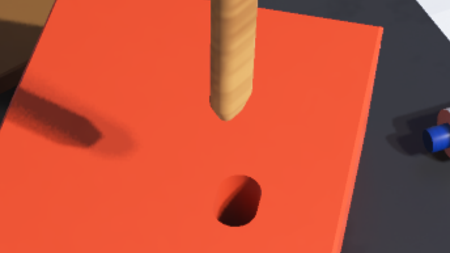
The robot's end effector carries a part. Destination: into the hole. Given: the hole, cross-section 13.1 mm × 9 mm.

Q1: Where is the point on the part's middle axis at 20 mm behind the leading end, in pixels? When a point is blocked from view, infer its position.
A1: (233, 31)

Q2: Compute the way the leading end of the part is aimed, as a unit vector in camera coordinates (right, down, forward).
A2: [0.00, 0.52, 0.85]

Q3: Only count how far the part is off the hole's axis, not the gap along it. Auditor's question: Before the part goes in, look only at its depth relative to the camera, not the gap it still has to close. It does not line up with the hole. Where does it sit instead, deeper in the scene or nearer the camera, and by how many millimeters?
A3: Nearer the camera, 1 mm

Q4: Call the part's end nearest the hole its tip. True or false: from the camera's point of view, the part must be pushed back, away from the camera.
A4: True

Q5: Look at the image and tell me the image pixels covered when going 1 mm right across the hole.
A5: 4.9

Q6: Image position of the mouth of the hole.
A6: (237, 200)

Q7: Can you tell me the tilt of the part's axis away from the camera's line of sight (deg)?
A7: 40°

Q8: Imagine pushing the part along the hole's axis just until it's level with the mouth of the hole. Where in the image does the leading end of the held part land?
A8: (229, 203)

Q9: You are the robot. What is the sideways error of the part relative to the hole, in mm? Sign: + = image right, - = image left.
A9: -1 mm

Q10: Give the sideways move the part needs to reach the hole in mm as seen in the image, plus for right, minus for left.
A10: +1 mm

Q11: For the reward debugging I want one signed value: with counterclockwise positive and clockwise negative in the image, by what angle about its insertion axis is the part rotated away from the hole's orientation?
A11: -29°

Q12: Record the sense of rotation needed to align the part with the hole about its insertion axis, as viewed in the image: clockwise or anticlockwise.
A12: anticlockwise

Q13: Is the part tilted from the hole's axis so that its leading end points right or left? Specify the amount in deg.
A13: Left, 1°

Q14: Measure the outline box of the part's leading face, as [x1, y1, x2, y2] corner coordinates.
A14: [217, 101, 242, 120]

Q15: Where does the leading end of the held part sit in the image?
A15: (230, 110)

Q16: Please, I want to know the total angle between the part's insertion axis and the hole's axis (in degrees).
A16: 1°
